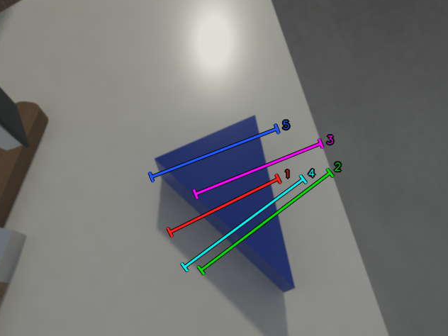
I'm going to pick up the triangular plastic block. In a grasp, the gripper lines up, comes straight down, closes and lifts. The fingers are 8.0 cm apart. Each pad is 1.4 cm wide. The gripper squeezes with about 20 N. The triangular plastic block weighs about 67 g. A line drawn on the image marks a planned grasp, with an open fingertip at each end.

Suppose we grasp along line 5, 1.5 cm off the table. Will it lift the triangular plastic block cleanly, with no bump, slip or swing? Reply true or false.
true
